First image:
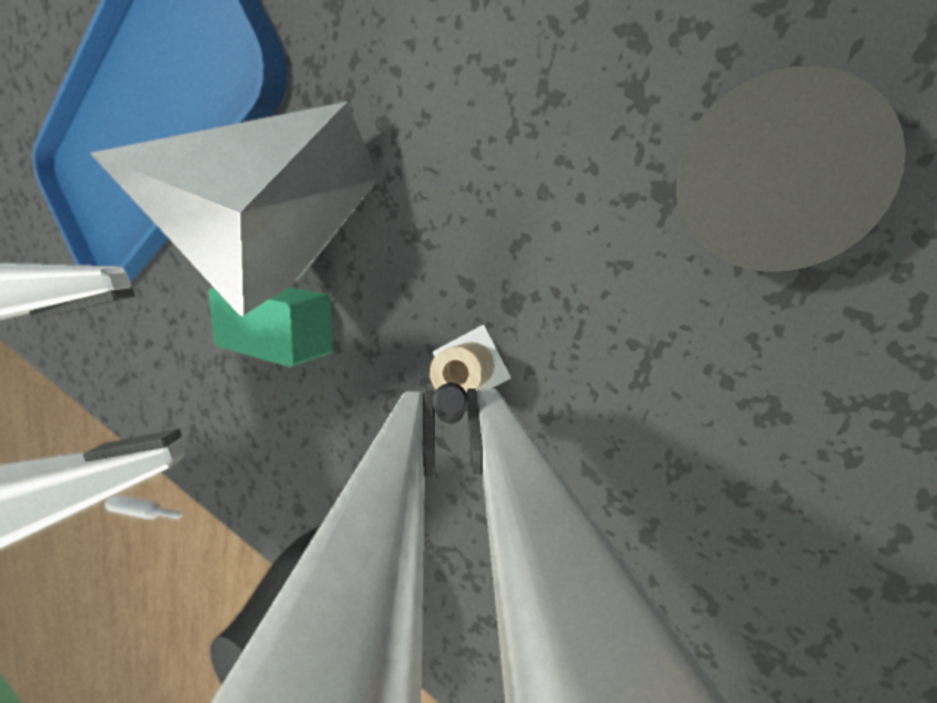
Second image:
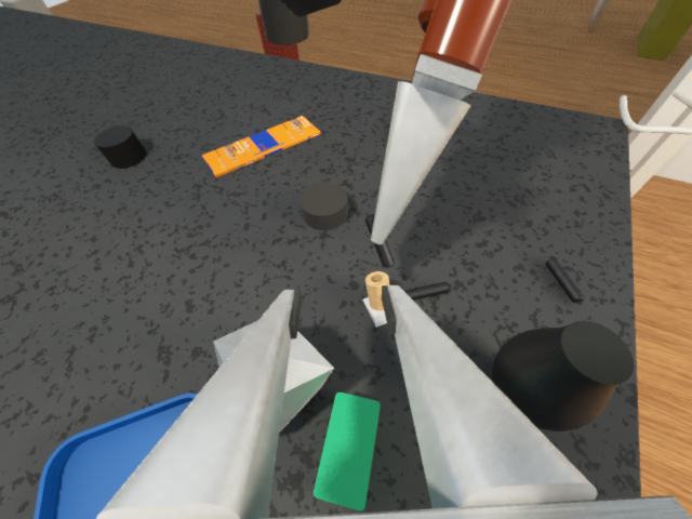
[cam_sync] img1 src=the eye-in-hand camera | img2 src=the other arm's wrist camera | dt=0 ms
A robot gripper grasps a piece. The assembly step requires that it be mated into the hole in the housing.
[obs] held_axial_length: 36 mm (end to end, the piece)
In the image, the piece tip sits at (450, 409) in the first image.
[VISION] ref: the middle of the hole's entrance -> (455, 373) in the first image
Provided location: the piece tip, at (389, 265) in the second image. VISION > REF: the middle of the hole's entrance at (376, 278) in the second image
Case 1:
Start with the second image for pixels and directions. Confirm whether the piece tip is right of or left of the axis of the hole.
Right
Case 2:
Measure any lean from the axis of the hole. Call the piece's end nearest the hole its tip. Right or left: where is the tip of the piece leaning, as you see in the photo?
right
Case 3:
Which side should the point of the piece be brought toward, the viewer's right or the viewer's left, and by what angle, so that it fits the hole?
The viewer's left, 12.6°
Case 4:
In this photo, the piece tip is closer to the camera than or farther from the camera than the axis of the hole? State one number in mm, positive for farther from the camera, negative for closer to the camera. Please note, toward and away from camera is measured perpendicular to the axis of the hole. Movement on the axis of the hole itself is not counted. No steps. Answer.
0
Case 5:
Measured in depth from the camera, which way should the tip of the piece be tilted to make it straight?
Away from the camera
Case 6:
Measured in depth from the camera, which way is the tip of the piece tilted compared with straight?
Toward the camera
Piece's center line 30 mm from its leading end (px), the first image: (450, 402)
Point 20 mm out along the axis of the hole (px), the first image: (438, 382)
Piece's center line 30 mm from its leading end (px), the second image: (373, 225)
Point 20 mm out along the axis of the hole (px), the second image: (373, 255)
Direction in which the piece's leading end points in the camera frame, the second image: [0.37, 0.88, 0.29]
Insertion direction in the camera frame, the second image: [0.17, 0.81, 0.57]
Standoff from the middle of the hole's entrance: 10 mm
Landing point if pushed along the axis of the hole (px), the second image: (390, 277)
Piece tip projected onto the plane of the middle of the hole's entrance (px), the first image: (458, 403)
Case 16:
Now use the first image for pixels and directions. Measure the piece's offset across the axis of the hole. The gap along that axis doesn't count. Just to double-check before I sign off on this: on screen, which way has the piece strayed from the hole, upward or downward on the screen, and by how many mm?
Downward, 9 mm
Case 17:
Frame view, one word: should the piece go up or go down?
up
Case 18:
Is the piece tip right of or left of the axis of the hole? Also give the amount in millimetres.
Right, 1 mm
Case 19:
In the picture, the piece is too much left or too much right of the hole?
Too much right
